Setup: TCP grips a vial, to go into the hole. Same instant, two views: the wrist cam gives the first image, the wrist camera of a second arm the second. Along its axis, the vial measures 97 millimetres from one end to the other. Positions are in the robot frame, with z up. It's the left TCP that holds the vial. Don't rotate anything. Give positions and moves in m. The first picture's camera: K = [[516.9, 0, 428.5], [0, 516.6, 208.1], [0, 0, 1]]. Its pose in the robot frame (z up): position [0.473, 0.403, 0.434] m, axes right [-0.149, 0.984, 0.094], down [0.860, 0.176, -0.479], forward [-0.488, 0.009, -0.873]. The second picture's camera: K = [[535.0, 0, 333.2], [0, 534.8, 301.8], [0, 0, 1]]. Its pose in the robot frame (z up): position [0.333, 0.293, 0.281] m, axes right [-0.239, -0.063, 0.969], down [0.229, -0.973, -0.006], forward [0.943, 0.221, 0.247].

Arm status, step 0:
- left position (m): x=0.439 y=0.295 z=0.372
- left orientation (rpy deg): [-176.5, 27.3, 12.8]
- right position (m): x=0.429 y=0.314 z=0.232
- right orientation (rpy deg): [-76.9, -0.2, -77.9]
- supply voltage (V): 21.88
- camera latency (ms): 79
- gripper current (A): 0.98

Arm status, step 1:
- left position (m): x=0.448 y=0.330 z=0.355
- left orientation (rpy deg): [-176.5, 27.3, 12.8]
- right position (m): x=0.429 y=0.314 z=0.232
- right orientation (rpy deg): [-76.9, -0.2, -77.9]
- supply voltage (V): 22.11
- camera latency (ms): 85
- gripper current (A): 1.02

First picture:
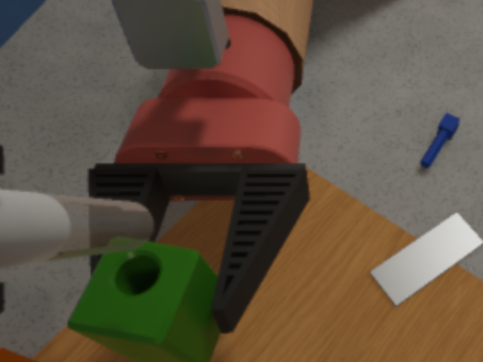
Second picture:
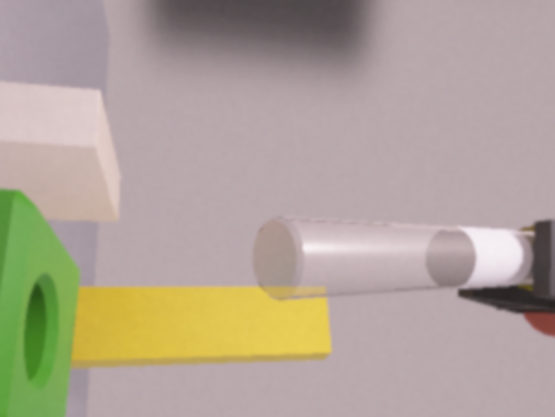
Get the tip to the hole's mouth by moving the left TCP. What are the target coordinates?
x=0.451 y=0.319 z=0.320

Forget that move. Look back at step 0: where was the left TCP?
x=0.439 y=0.295 z=0.372
